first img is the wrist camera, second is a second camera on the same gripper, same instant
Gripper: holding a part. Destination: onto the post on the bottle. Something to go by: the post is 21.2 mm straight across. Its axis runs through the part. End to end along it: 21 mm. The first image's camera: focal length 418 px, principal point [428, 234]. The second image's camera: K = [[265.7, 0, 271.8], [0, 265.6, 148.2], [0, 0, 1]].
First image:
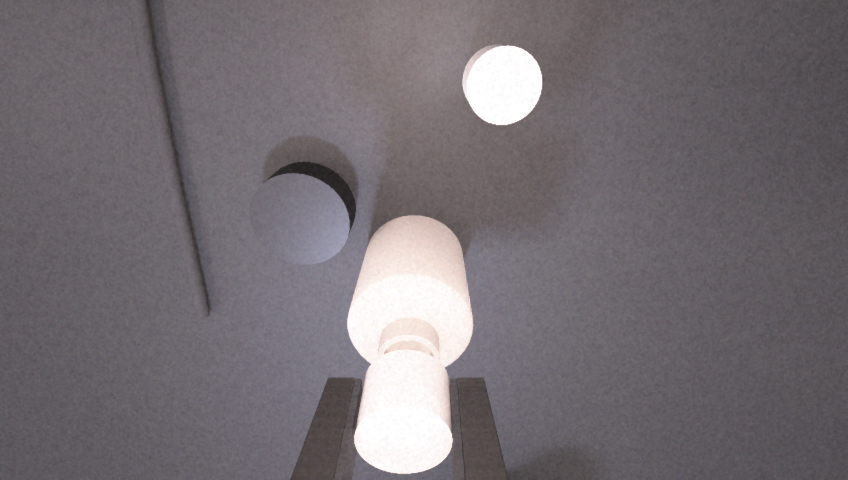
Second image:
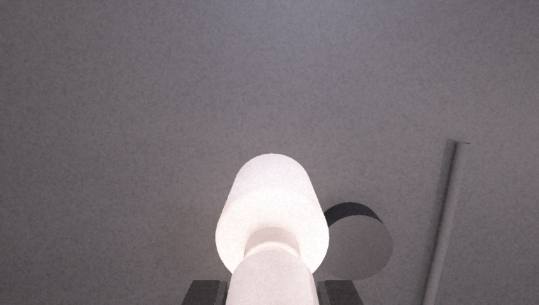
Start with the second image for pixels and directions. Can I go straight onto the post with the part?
Yes. It's lined up and straight, so push it straight on.
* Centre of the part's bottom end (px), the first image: [407, 381]
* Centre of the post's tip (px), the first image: [408, 360]
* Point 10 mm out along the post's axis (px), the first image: [406, 383]
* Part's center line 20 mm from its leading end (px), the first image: [403, 436]
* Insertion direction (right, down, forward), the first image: [0.00, -0.43, 0.90]
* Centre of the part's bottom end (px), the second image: [272, 286]
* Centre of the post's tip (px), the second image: [272, 268]
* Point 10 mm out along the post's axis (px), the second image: [272, 289]
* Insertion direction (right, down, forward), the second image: [0.00, -0.23, 0.97]
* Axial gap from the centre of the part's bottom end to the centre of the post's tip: 9.0 mm
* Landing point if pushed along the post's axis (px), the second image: [272, 267]
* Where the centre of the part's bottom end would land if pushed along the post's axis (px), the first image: [408, 361]
